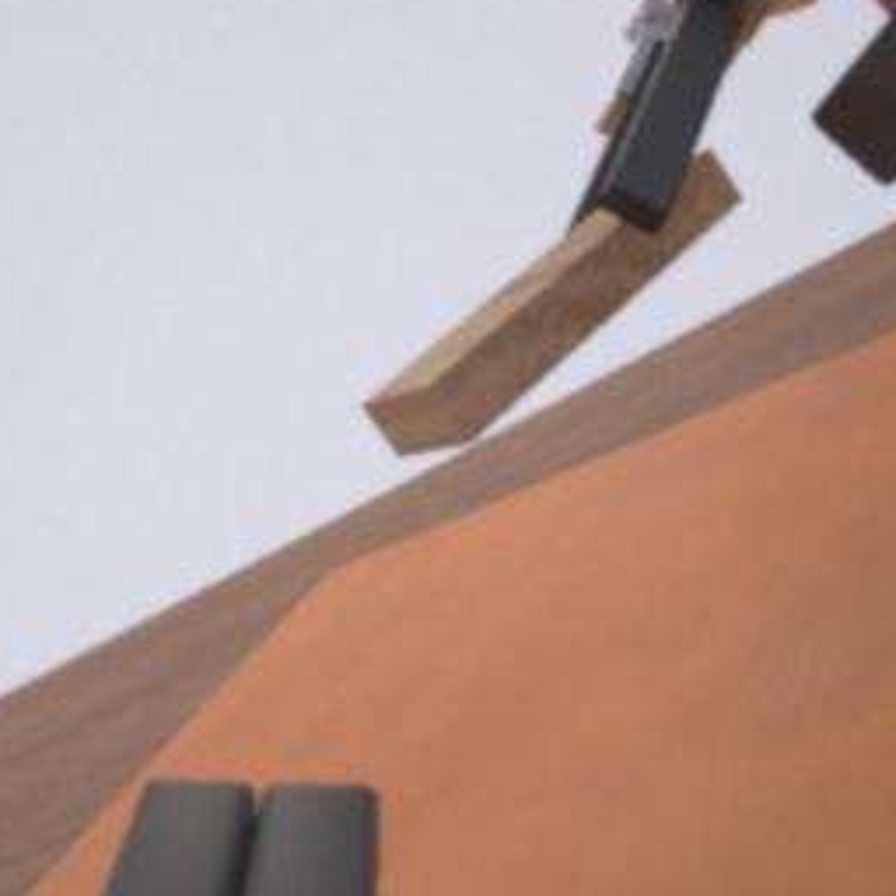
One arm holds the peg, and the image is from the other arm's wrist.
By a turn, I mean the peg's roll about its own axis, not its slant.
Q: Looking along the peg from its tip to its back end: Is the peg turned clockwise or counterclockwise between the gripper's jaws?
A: clockwise

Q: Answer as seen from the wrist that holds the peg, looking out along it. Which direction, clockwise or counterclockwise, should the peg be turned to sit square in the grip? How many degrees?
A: 20° clockwise

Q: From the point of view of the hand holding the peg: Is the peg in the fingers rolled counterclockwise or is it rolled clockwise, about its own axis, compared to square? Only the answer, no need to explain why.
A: counterclockwise

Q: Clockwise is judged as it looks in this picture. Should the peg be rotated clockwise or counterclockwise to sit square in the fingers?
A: counterclockwise
